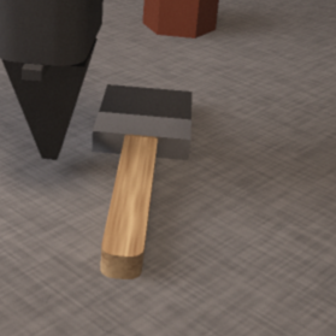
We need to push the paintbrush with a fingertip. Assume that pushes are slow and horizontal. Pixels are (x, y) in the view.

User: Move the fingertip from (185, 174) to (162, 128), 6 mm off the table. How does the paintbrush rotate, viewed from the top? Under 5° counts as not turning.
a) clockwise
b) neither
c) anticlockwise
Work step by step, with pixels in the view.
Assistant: In the view, it goes mostly up.
The center of mass is at (140, 145).
The push's line passes right of the center of mass.
Pushing up, right of the center of mass, turns it counterclockwise.
Answer: c
